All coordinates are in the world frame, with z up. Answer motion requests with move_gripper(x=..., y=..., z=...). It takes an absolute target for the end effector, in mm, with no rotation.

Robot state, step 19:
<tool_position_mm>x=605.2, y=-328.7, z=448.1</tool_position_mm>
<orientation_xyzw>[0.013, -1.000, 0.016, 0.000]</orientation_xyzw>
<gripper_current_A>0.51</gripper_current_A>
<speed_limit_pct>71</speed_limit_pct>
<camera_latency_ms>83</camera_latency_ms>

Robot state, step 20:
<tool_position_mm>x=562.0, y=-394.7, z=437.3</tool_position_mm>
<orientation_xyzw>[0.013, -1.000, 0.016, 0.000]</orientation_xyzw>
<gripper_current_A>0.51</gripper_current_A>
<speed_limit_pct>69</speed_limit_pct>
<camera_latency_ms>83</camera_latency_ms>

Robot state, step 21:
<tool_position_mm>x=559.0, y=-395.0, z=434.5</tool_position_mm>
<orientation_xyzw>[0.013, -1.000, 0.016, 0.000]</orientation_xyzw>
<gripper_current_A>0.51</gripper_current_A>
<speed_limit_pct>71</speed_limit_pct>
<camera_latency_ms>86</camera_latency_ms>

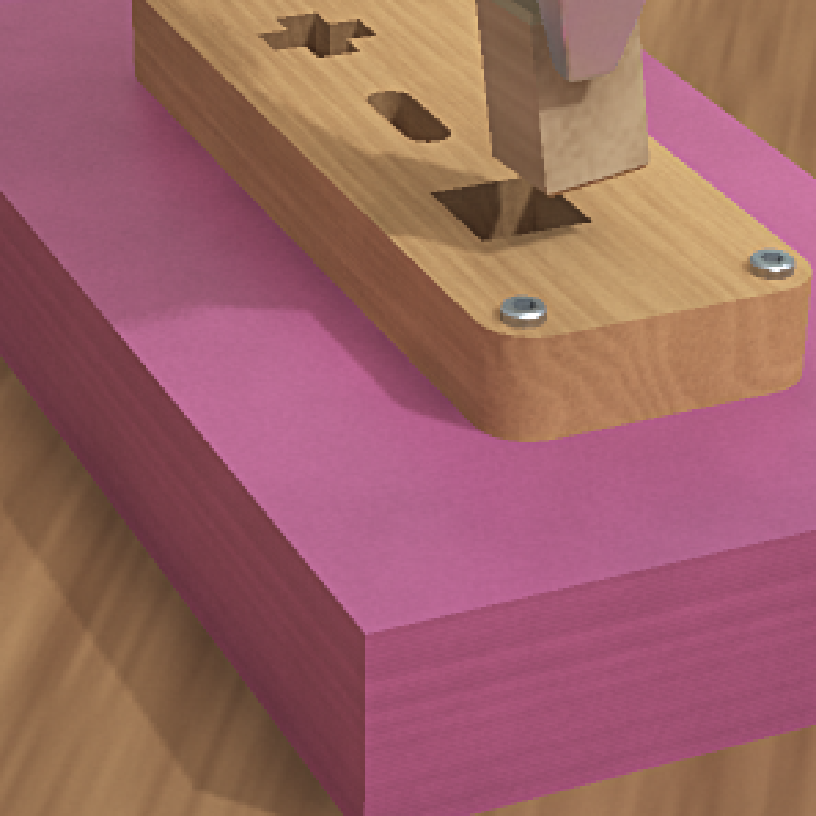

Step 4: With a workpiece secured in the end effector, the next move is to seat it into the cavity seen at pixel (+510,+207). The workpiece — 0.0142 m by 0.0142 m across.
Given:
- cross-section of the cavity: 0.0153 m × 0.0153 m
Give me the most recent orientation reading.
[0.013, -1.000, 0.016, 0.000]

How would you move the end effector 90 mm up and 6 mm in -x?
move_gripper(x=553.0, y=-395.0, z=524.5)
